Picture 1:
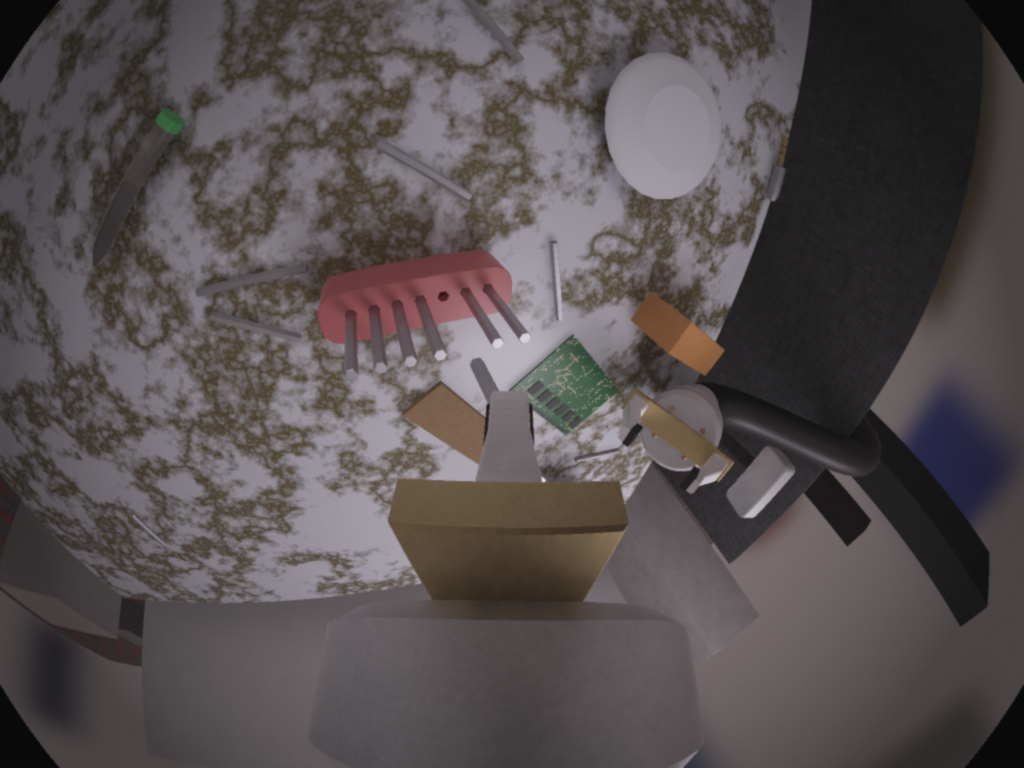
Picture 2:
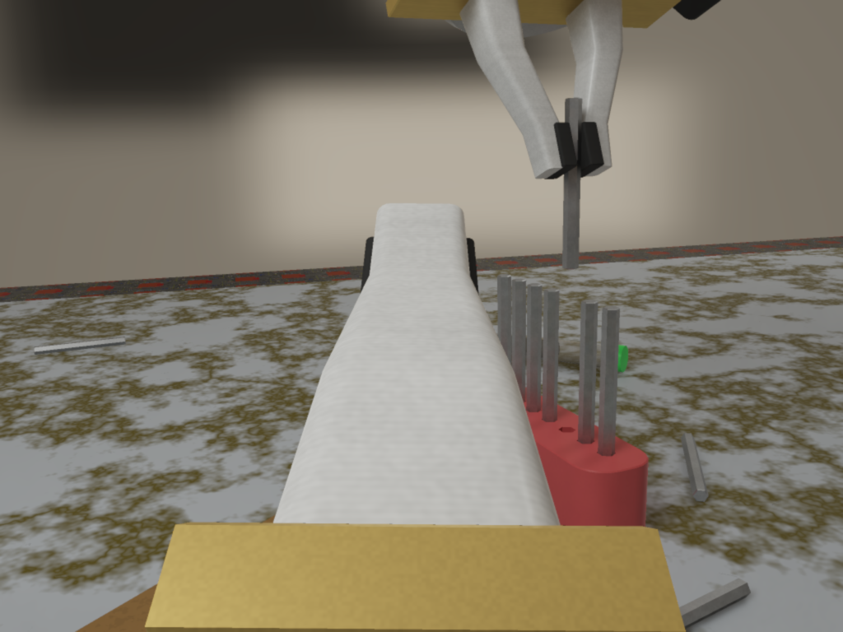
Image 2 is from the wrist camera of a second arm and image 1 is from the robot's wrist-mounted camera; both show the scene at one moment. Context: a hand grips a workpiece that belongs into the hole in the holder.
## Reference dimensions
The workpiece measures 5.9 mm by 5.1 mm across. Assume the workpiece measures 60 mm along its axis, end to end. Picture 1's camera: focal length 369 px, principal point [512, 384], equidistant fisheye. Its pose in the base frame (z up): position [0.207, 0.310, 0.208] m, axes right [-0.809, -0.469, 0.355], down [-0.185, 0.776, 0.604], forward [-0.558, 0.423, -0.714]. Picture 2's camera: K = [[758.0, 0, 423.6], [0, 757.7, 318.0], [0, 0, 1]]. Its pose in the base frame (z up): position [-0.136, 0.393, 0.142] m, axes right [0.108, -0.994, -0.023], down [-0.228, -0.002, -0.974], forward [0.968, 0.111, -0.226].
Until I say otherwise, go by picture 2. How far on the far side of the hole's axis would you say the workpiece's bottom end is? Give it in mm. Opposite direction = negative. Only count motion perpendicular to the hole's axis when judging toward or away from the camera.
0.0
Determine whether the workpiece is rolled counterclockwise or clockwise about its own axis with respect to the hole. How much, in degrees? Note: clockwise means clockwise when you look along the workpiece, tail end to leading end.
0°
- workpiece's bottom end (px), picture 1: [476, 362]
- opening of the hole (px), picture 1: [443, 296]
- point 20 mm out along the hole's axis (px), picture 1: [451, 313]
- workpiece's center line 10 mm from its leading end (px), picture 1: [484, 378]
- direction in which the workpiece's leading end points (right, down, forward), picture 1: [-0.35, -0.60, 0.72]
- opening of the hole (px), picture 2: [567, 429]
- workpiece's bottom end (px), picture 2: [570, 268]
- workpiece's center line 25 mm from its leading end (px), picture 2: [571, 198]
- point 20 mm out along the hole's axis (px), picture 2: [568, 379]
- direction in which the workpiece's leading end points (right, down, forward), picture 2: [0.02, 0.97, 0.22]
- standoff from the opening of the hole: 62.4 mm
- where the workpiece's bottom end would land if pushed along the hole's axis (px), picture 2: [567, 429]
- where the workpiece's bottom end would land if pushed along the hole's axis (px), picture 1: [443, 296]
